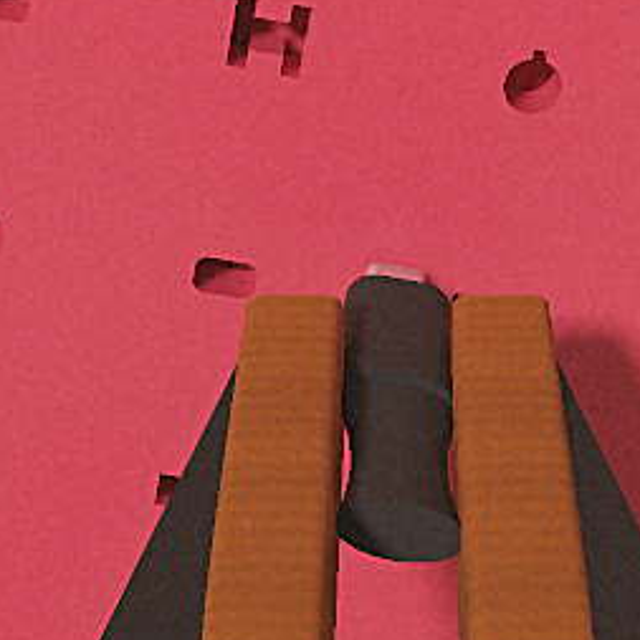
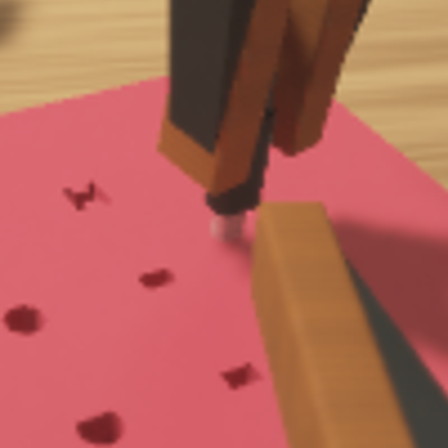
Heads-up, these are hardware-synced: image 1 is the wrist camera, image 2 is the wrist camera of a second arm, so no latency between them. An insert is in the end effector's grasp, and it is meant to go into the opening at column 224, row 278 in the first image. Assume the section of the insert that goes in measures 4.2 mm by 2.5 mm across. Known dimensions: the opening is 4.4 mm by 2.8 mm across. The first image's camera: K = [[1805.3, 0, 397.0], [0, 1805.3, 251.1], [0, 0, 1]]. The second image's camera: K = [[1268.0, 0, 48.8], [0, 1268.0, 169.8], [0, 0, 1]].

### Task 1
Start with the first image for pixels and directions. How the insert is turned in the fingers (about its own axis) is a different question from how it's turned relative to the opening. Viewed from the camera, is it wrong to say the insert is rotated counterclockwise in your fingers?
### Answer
Yes
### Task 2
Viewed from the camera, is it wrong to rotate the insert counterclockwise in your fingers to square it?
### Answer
No
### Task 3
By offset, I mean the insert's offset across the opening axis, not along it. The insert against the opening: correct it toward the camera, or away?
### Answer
away
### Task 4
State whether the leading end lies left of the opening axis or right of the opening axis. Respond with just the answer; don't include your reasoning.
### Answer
Right
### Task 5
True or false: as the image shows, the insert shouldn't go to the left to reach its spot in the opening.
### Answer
False
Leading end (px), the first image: [394, 280]
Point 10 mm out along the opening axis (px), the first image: [214, 342]
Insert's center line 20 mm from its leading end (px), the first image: [398, 422]
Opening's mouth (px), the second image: [157, 278]
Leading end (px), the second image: [226, 233]
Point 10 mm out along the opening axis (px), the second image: [166, 213]
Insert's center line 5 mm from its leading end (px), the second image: [232, 201]
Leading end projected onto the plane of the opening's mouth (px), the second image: [225, 241]
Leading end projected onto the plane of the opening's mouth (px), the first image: [394, 272]
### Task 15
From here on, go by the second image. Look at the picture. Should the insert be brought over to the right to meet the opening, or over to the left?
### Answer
left
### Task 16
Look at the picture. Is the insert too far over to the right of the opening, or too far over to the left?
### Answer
right
